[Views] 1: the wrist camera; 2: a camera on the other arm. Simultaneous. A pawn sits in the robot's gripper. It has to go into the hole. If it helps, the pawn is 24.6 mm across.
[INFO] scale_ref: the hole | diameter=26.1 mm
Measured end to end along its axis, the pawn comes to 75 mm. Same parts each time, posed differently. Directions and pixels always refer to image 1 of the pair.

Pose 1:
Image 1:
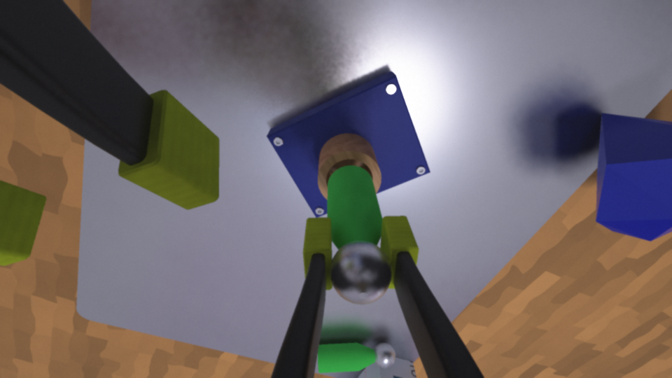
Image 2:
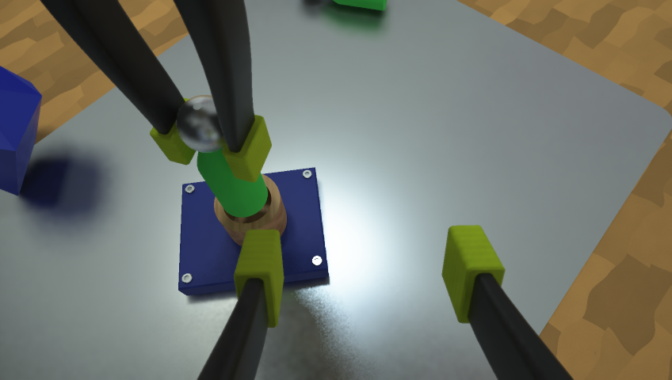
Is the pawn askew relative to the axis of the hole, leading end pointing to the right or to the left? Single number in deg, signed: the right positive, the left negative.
0
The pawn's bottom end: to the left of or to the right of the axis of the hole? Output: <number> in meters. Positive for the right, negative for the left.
0.0001
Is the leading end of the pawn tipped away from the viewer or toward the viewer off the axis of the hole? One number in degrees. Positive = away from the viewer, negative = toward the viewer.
1
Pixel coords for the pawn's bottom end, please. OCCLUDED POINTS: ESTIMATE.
x=350, y=185

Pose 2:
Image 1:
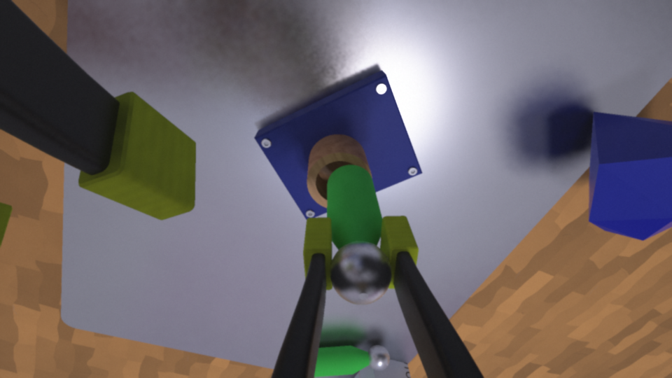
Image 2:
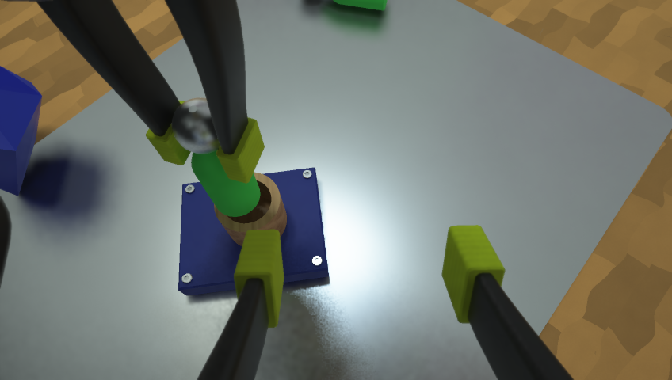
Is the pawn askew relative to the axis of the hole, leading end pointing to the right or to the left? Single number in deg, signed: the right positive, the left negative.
1
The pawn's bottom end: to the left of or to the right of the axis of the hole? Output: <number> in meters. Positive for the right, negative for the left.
0.0054
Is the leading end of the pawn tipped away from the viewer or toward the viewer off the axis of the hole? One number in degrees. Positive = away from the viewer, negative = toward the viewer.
0
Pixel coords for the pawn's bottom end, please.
x=350, y=185

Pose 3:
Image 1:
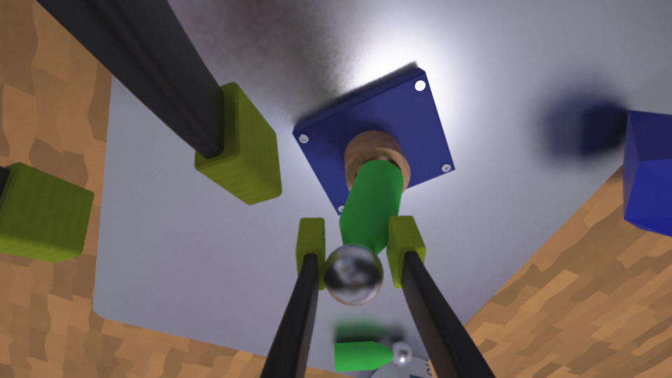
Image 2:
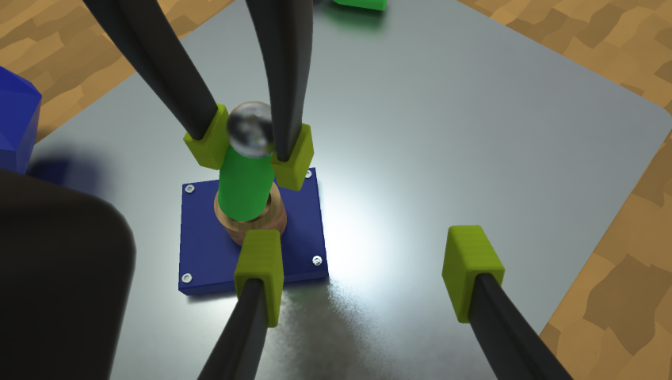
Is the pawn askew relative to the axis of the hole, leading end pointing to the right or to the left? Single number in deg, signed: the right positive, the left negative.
17
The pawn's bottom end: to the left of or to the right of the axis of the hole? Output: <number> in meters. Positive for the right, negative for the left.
0.0007
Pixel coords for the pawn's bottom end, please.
x=380, y=179

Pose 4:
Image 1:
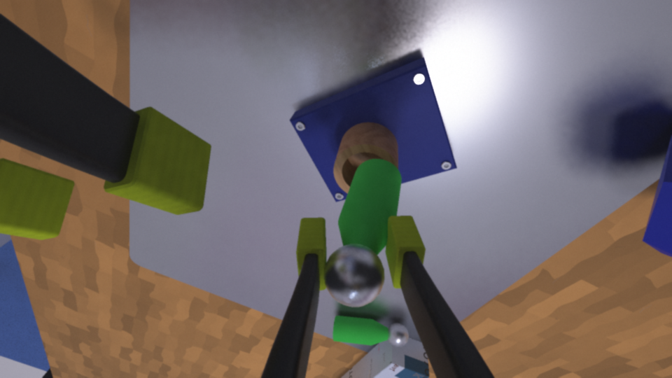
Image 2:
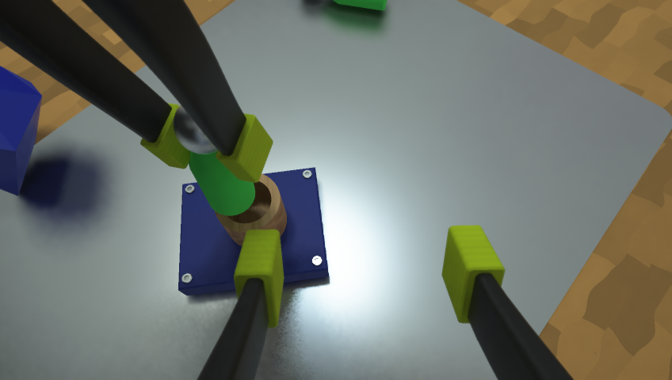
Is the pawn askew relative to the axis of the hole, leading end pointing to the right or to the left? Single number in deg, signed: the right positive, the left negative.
5
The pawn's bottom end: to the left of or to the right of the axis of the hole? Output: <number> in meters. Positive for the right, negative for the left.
0.0069
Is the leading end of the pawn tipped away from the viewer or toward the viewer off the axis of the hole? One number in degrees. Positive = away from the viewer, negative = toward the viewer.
0
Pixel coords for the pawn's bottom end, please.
x=377, y=178

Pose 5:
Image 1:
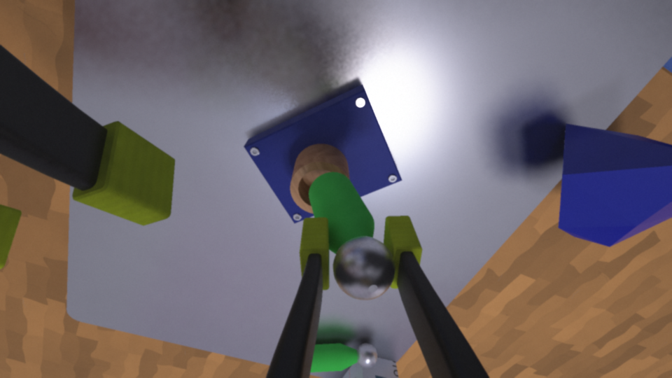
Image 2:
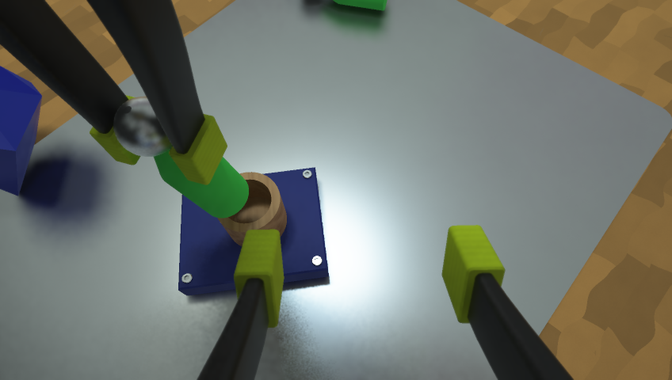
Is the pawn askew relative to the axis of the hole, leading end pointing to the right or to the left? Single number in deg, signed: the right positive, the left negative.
-10
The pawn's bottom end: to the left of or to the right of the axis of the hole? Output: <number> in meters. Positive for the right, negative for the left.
0.0061
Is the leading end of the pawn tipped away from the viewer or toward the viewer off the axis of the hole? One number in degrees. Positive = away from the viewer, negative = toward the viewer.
6
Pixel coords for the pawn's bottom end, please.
x=331, y=192
